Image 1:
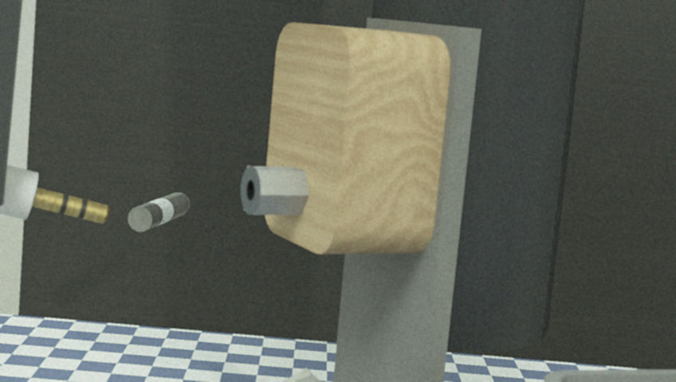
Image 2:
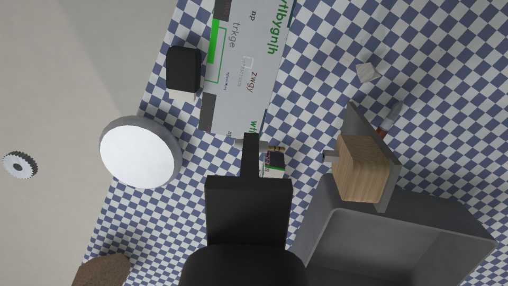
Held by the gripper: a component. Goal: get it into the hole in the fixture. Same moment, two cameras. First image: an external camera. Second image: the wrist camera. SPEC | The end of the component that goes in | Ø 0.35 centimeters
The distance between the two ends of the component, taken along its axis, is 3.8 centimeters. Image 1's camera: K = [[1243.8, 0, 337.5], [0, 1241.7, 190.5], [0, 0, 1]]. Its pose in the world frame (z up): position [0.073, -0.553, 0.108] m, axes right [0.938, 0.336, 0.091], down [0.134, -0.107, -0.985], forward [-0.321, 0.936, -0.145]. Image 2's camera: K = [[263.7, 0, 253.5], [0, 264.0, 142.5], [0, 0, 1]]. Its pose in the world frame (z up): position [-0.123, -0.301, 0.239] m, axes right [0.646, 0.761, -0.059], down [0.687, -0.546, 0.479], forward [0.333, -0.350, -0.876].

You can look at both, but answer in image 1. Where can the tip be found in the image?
(107, 215)
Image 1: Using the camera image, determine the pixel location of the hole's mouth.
(250, 190)
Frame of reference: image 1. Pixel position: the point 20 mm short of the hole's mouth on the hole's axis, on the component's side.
(151, 188)
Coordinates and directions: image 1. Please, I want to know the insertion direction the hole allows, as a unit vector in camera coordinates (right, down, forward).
[0.88, 0.01, 0.47]
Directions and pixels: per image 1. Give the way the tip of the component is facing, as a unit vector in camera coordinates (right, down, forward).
[0.91, 0.25, 0.33]
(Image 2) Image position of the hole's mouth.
(323, 155)
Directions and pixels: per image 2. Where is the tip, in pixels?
(284, 149)
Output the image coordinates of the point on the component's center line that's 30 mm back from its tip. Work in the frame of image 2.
(245, 144)
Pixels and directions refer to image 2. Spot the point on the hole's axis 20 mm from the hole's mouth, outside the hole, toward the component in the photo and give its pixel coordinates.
(295, 153)
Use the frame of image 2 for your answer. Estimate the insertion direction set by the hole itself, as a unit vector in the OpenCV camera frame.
[1.00, 0.07, -0.03]
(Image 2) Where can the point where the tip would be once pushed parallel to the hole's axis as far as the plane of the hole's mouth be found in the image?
(322, 151)
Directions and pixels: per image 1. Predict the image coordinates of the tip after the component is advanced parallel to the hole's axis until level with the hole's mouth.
(248, 215)
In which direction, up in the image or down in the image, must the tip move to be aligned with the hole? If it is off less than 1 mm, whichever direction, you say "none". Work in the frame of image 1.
up
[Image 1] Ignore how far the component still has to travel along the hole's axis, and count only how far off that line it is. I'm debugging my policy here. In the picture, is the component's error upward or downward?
Downward
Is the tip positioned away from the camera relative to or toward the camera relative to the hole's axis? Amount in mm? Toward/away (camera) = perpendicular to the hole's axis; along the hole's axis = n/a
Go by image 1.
away, 1.1 mm
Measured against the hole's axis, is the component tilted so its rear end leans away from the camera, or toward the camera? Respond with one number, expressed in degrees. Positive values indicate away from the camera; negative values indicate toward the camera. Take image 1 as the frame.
+8
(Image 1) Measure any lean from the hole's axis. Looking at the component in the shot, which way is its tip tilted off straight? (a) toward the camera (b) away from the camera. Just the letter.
a
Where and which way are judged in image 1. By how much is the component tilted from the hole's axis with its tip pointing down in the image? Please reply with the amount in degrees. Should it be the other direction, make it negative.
+14
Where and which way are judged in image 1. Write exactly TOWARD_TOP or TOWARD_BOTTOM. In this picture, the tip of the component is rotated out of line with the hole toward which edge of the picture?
TOWARD_BOTTOM
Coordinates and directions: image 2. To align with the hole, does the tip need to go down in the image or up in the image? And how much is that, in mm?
down, 2.7 mm
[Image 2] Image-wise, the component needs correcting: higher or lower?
Lower
